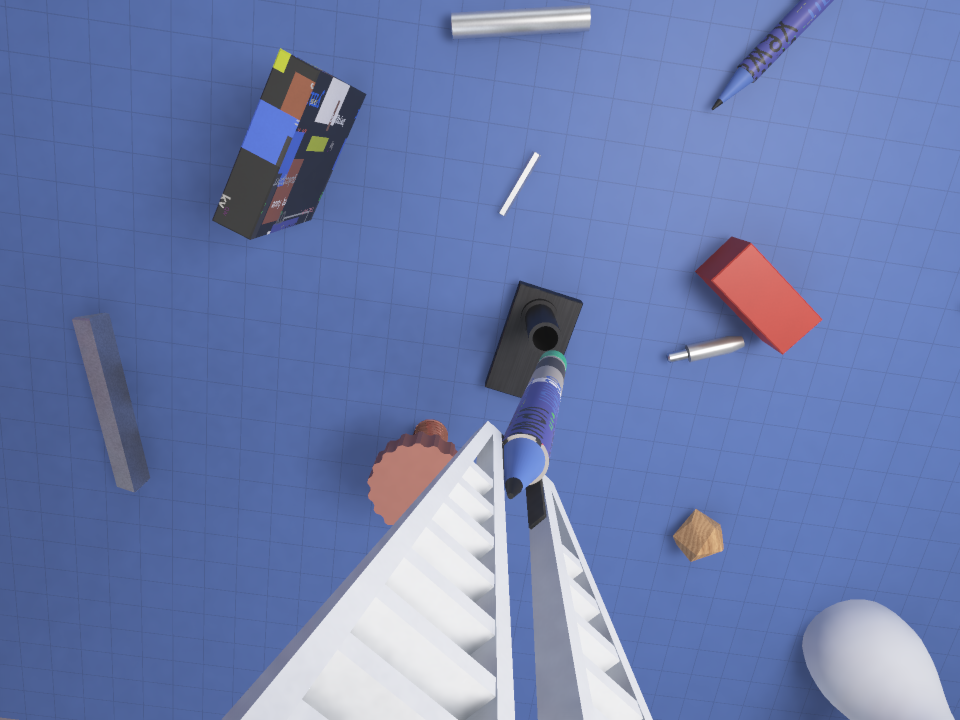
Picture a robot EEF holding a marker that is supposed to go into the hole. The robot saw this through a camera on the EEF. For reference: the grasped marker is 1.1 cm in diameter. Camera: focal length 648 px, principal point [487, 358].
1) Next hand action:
Tilt the marker's back end 5° right and 10° away from the camera, pivoting on its leading end. Then guide it straight in.
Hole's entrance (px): [545, 338]
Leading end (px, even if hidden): [552, 363]
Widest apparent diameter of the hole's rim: 26 px
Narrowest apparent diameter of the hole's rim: 24 px
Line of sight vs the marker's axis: 9°
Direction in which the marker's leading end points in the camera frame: [0.15, -0.15, 0.98]
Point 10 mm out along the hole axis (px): [547, 344]
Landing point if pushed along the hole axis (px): [545, 338]
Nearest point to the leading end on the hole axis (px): [552, 364]
